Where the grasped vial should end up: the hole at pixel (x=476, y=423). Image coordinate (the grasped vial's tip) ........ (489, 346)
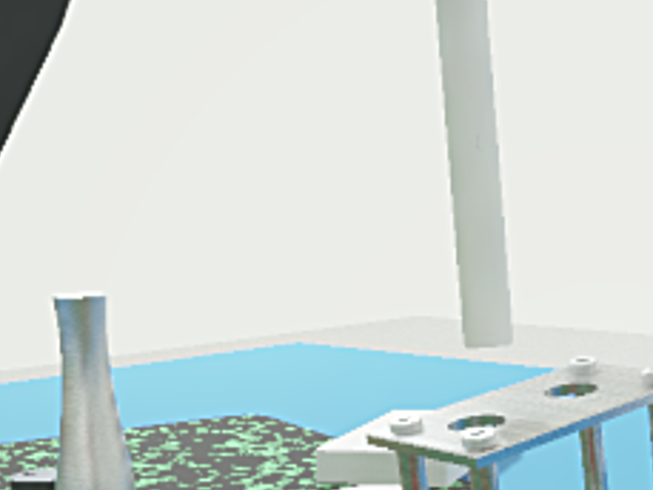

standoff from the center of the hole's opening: 10.9 mm
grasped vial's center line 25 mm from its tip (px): (478, 215)
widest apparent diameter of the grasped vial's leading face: 45 px
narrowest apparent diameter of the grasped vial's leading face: 2 px
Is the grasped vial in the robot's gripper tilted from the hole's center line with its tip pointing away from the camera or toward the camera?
toward
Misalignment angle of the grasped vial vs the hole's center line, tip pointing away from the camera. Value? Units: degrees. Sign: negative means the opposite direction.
-10.3
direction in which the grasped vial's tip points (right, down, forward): [0.07, 0.99, 0.10]
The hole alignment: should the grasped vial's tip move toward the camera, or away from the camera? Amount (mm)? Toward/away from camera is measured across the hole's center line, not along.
14.3 mm toward
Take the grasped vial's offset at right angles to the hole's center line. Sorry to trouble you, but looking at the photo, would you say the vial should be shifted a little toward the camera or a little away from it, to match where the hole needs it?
toward
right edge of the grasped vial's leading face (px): (511, 345)
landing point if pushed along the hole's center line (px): (496, 401)
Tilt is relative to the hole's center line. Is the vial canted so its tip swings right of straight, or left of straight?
Left
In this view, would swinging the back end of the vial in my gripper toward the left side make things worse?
No
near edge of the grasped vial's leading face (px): (489, 347)
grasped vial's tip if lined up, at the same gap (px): (469, 365)
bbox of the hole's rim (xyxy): [447, 414, 506, 431]
